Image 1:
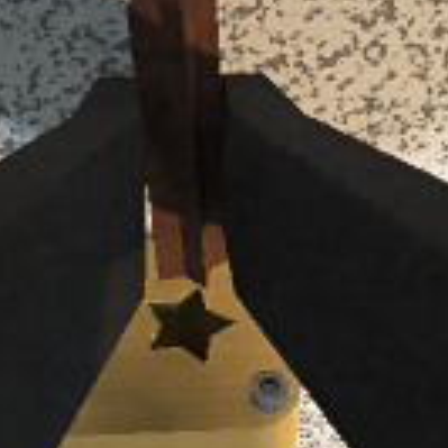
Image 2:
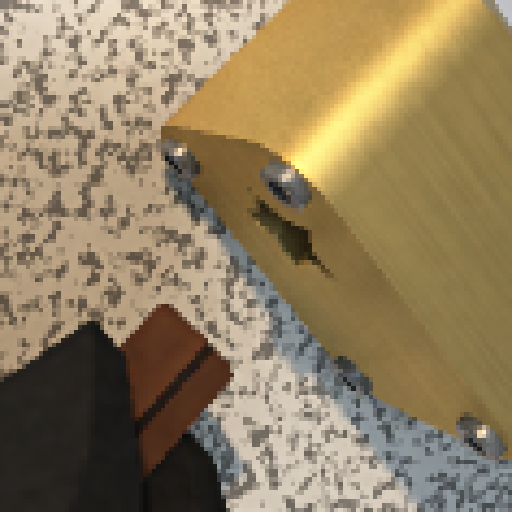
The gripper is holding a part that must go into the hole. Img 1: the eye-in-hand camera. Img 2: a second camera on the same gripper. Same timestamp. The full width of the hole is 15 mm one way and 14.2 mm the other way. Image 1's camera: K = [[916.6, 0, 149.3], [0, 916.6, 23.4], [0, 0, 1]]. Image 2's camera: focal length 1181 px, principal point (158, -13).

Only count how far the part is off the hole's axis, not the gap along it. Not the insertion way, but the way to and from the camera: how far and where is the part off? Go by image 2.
1.6 mm too close to the camera
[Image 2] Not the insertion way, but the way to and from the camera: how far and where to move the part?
1.6 mm farther from the camera
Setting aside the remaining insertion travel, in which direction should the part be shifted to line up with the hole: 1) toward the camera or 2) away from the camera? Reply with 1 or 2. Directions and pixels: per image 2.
2
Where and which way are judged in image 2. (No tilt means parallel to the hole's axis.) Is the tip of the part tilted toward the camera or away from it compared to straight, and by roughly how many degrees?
Toward the camera, 7.0°
